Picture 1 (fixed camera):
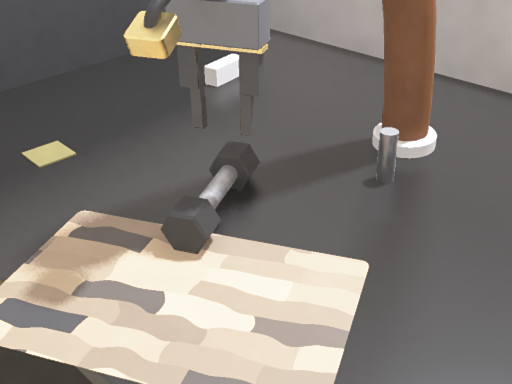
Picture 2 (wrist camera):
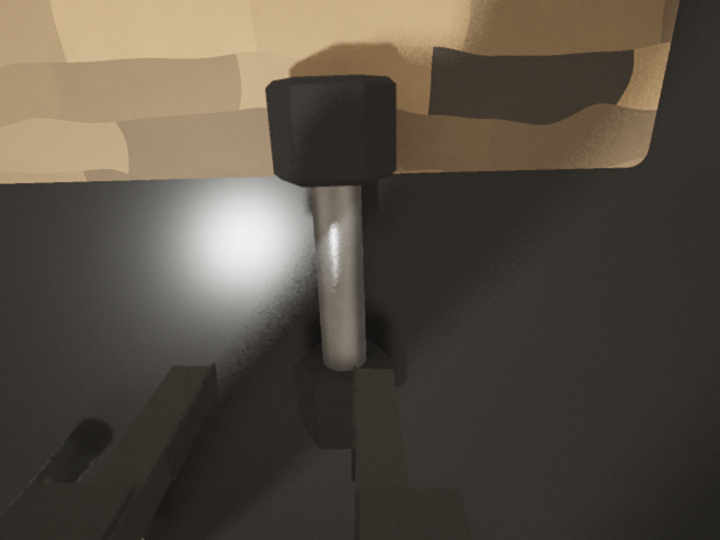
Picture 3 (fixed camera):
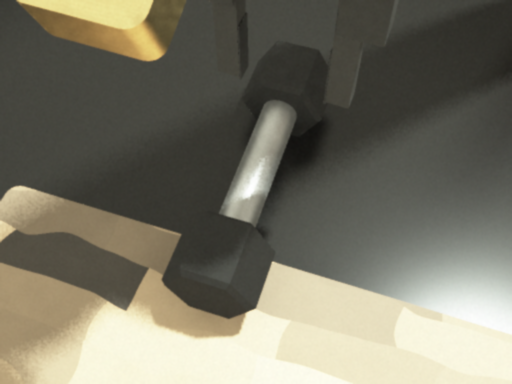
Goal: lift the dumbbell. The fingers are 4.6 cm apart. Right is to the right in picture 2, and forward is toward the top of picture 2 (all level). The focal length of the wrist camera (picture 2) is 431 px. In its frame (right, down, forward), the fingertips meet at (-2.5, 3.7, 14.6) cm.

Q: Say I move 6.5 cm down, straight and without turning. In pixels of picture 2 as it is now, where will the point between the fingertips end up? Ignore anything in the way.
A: (307, 297)

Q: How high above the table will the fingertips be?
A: 4.4 cm

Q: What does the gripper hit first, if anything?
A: Nothing
